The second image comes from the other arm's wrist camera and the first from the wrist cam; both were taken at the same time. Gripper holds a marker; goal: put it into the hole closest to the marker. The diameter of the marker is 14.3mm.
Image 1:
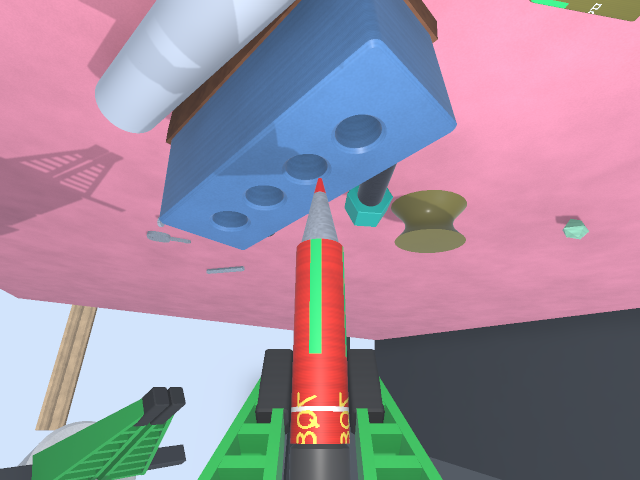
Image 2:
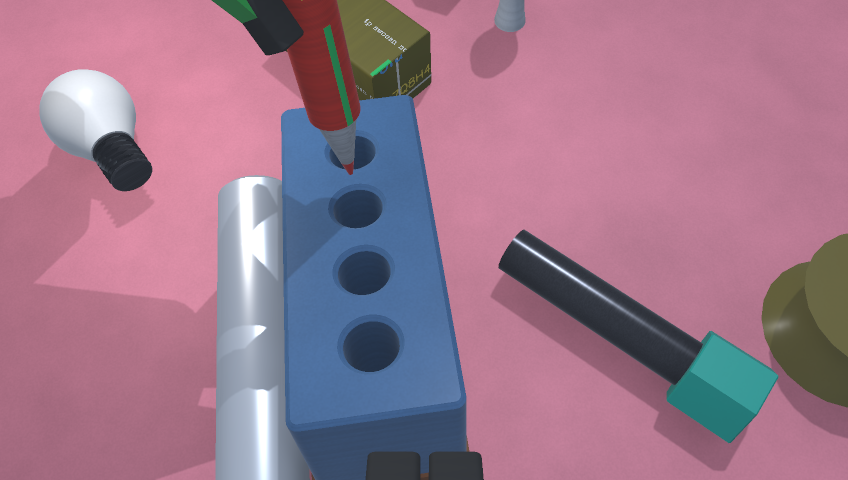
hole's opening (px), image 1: [306, 170]
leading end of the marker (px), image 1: [320, 179]
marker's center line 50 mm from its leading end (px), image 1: [320, 327]
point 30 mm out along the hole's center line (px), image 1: [310, 245]
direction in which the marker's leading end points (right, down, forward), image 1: [0.00, -0.89, 0.46]
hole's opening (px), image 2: [357, 205]
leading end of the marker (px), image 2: [350, 173]
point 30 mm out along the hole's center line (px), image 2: [343, 134]
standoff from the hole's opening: 8 mm
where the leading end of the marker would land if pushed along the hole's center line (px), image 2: [354, 190]
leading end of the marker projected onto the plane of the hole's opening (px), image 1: [318, 160]

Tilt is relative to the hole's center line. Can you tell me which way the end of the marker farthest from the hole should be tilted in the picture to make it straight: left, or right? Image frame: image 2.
Right

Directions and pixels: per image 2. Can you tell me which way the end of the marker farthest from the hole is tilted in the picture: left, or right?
Left

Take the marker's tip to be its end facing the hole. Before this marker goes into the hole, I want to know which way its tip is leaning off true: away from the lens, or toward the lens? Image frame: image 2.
Away from the lens

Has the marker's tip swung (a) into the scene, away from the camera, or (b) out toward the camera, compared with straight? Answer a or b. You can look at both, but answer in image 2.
a

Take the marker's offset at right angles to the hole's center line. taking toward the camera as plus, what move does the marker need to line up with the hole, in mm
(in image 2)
+7 mm

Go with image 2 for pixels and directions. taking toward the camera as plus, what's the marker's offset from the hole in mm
-7 mm
